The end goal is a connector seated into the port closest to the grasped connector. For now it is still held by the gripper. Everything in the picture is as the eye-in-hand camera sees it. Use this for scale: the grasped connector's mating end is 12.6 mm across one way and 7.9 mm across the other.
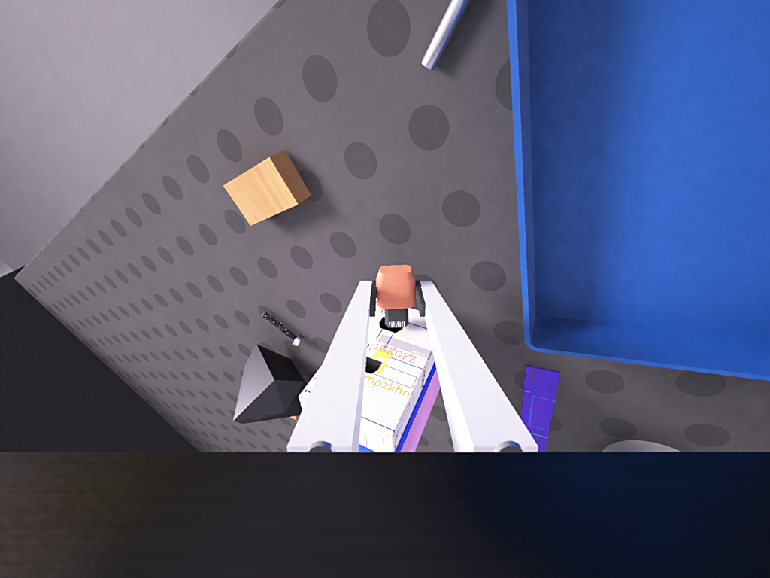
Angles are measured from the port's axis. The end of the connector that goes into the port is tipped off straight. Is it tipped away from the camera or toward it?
toward
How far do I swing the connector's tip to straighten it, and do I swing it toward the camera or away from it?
9°, away from the camera
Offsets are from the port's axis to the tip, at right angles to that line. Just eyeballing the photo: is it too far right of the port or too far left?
It's too far right.
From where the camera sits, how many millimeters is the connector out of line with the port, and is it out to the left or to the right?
3.3 mm, to the right
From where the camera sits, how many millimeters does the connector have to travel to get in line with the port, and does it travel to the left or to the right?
3.3 mm, to the left
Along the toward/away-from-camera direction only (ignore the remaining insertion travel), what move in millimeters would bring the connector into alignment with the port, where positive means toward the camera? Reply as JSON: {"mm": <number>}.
{"mm": -2.4}
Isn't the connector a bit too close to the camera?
Yes
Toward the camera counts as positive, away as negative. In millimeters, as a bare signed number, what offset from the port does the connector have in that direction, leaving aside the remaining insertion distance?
2.4
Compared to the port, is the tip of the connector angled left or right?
Right.
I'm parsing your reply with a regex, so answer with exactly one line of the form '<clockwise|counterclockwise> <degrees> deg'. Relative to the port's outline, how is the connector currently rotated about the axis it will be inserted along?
counterclockwise 25 deg
